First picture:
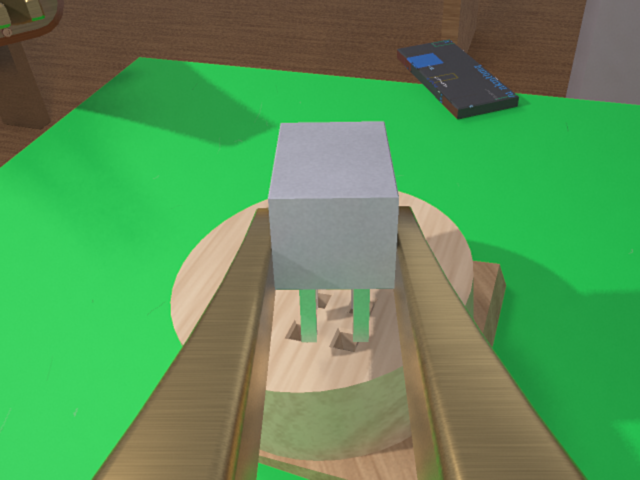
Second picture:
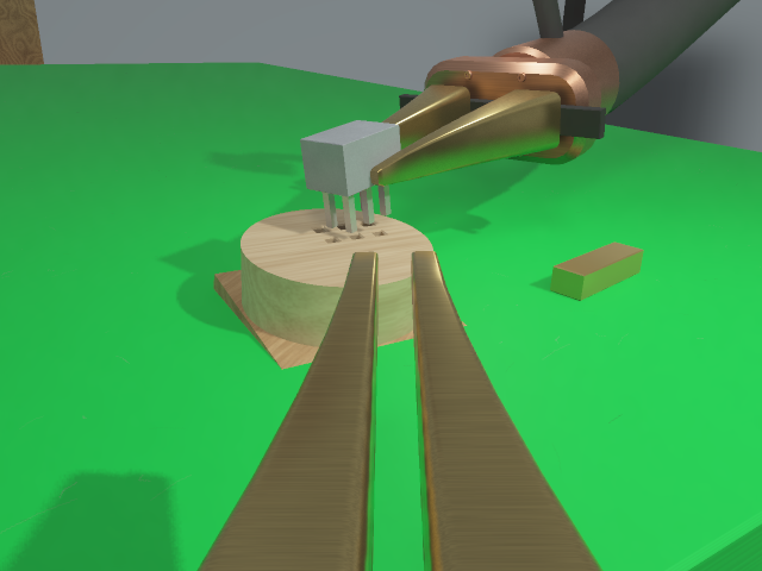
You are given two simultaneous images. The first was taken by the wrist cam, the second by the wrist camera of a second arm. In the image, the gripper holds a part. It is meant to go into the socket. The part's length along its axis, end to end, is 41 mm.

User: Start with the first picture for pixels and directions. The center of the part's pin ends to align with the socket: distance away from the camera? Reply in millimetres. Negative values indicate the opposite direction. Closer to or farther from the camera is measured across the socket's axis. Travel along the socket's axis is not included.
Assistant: 5
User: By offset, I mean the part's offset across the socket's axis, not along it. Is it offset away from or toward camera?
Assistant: Toward
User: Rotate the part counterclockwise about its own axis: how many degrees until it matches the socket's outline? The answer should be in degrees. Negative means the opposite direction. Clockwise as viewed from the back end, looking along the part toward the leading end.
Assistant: -21
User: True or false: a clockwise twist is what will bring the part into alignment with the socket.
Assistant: True
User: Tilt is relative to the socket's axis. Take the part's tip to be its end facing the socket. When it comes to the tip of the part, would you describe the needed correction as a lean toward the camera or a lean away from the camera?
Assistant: Away
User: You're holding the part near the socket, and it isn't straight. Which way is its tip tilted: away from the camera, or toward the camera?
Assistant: toward
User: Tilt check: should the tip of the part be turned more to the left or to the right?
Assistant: right
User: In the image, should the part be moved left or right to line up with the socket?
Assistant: Right
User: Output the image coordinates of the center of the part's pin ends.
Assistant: [334, 304]
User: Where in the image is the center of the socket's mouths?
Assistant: [339, 301]
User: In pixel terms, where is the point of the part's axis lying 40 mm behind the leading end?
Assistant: [332, 160]
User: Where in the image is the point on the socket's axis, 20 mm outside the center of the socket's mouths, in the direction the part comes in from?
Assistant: [328, 242]
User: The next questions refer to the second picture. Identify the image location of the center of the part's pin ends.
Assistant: [359, 220]
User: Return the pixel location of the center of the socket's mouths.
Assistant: [349, 231]
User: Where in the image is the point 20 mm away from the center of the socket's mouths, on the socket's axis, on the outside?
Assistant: [352, 189]
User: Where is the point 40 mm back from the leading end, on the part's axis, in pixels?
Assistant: [350, 134]
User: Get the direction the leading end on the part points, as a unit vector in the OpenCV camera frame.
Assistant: [0.08, 0.89, 0.44]
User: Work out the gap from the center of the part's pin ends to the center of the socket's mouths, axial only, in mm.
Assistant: 4 mm
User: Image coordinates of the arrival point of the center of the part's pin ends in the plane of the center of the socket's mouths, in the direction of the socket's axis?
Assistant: [358, 228]
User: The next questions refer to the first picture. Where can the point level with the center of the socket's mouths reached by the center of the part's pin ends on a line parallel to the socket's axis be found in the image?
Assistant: [337, 316]
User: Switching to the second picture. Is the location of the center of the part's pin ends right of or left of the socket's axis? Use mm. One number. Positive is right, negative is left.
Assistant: 4
